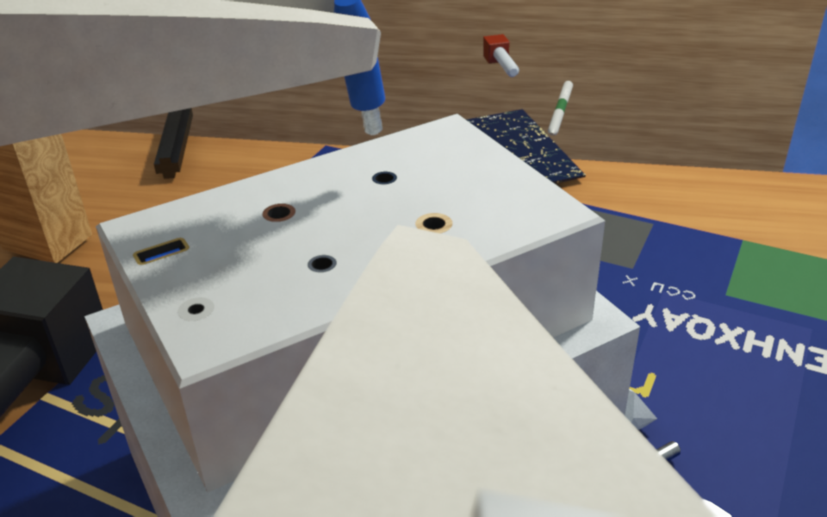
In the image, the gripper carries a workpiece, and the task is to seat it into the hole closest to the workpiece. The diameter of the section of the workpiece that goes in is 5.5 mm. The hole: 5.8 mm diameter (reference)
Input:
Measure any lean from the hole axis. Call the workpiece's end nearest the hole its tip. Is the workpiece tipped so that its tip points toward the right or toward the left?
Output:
Its tip points toward the right.
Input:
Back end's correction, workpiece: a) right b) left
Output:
a
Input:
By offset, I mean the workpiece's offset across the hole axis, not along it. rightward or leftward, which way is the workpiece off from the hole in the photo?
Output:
leftward
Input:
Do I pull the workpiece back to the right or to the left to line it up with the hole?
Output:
right
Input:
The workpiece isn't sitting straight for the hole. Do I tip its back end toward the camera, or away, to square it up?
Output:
Away
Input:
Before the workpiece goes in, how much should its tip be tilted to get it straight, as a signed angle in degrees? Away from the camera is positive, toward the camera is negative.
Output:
-7.6°
